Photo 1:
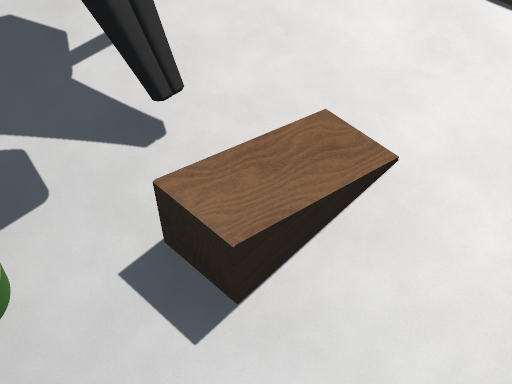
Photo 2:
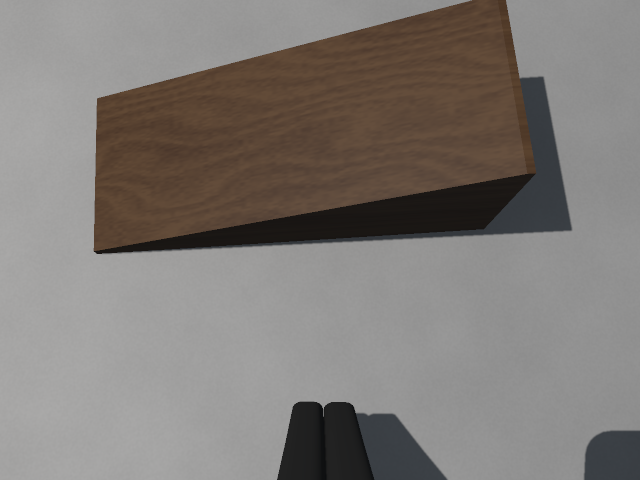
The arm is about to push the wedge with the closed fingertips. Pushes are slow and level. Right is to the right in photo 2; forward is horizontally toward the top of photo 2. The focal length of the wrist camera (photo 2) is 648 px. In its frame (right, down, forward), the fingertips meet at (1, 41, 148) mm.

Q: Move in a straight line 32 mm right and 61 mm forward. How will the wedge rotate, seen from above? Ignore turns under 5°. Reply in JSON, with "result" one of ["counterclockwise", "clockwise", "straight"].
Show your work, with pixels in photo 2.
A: The push goes from (322, 421) to (447, 171).
In photo 2, it goes mostly up.
The center of mass is at (345, 140). Projected to the push's height, it's at (346, 130).
The push's line passes right of the center of mass.
Pushing up, right of the center of mass, turns it counterclockwise.
Answer: {"result": "counterclockwise"}

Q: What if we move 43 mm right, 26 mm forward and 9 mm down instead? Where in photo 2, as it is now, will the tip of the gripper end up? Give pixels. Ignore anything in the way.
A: (489, 315)

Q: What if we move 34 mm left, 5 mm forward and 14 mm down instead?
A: (186, 402)

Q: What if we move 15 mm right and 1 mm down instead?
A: (388, 421)
